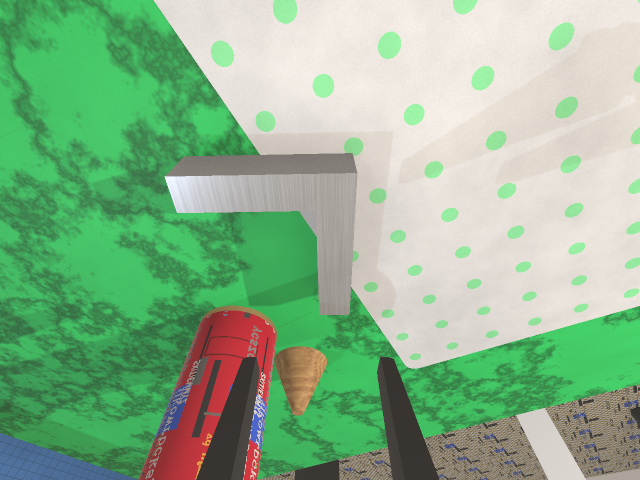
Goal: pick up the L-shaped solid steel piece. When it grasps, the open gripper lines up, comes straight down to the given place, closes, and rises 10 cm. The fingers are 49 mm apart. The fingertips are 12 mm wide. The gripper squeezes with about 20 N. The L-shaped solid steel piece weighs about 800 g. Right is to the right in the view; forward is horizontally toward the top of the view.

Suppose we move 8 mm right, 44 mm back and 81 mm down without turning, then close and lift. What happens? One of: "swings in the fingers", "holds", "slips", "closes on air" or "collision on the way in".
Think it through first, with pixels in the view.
Open fingertips: (296, 293) and (365, 293)
Their height above the table: 15 mm
Way in: clear.
The fingers overlap it by 13 mm from their tips.
Width at the pads: 20 mm
Once gripped, the pads press on it head-on.
Weight: about 800 g
Center of mass: (301, 219), 65 mm horizontally from the middle of where it's gripped
That's more twist than the pads can resist.
Answer: swings in the fingers

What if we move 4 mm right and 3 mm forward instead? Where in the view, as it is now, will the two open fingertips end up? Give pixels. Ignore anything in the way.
(268, 359) and (390, 359)

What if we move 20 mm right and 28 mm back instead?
(309, 398) and (415, 398)

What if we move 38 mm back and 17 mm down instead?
(272, 376) and (365, 376)
